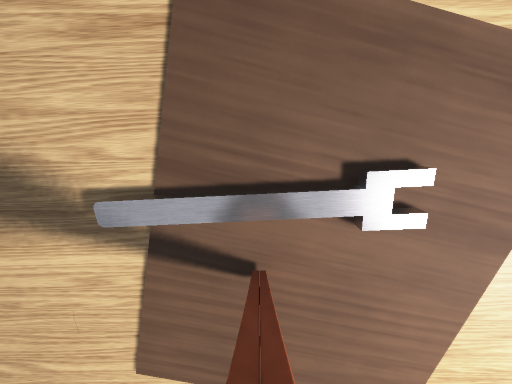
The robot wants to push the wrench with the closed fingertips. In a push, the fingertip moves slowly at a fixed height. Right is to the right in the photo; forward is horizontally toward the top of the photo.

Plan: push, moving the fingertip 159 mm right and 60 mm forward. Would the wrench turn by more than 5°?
No

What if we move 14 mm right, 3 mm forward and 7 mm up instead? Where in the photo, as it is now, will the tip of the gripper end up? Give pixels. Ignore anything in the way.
(280, 279)

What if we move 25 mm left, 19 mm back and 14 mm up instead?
(222, 313)
